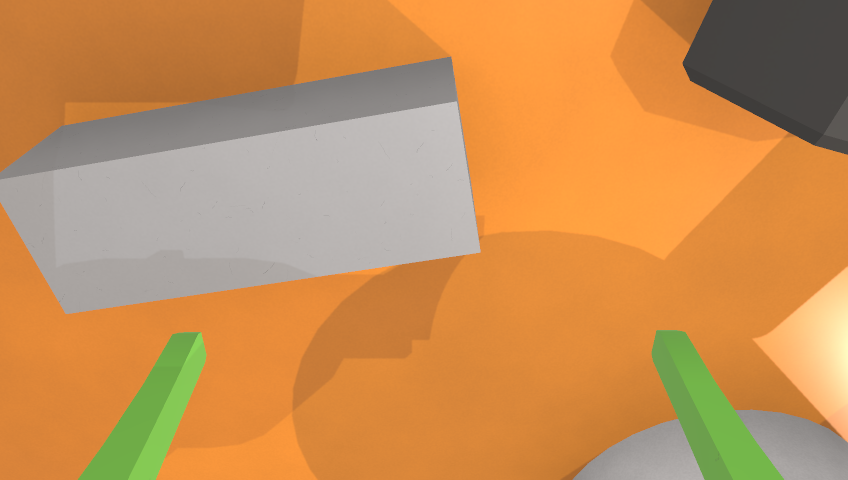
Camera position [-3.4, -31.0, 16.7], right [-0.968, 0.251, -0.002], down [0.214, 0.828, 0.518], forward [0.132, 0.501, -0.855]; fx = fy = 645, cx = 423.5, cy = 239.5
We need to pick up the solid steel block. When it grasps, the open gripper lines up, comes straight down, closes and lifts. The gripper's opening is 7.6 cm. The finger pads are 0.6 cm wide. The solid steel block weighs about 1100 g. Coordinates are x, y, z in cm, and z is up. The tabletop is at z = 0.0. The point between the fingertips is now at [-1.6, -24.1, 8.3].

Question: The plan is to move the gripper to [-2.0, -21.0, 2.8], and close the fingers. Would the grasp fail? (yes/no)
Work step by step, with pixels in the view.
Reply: Open fingertips: [328, 293] and [614, 292]
Their height above the table: 2.8 cm
Way in: clear.
Between the pads: nothing. They close 0.7 cm to the side of it.
Answer: yes
